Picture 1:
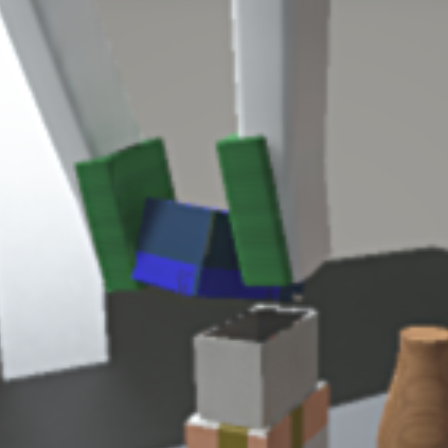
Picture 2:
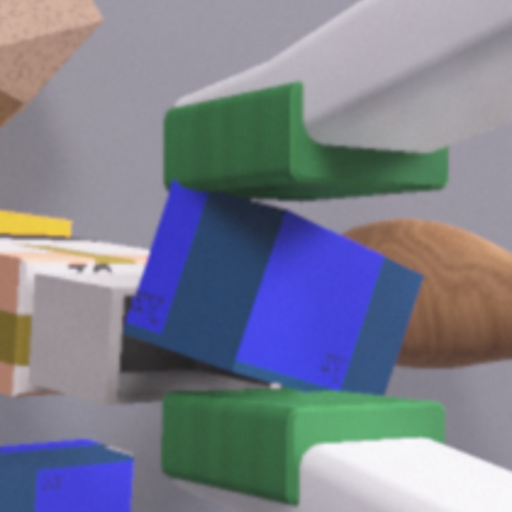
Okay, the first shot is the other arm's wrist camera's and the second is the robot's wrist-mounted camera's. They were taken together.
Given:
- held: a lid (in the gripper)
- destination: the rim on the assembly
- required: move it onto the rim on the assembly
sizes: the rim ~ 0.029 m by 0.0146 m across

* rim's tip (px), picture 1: [259, 323]
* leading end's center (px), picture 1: [219, 290]
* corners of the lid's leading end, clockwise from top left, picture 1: [131, 278], [238, 285], [301, 302], [196, 297]
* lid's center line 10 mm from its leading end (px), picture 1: [227, 243]
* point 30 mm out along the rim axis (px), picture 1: [257, 179]
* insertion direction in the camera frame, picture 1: [0.01, 0.97, 0.24]
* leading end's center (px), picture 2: [228, 286]
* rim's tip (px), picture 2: [201, 343]
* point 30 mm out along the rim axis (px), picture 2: [367, 380]
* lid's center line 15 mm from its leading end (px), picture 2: [324, 316]
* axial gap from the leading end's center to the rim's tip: 6.7 mm
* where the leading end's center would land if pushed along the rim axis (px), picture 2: [194, 280]
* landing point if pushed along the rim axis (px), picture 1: [220, 322]

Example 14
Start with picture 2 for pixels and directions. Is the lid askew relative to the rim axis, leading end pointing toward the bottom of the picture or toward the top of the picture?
up

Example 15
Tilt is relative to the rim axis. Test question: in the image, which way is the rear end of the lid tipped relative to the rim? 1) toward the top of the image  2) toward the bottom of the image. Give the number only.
2

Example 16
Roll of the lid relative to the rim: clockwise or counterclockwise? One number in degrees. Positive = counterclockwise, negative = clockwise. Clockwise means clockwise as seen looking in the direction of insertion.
-14

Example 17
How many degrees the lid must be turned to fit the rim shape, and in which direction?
14° counterclockwise

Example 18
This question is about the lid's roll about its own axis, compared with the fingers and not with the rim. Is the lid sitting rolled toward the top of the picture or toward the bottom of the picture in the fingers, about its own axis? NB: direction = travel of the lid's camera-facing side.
up

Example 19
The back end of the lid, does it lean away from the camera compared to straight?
Yes

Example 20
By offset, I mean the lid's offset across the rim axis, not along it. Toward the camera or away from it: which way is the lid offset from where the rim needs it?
Toward

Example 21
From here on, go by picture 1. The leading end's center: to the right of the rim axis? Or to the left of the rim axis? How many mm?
left, 8.2 mm
